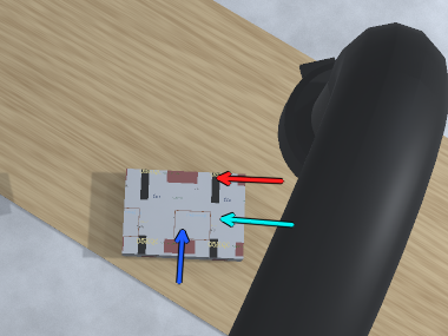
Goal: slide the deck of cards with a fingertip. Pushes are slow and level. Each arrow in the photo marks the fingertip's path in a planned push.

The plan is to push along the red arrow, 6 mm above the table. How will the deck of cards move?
It slides, and turns counterclockwise by about 15° (seen from above).
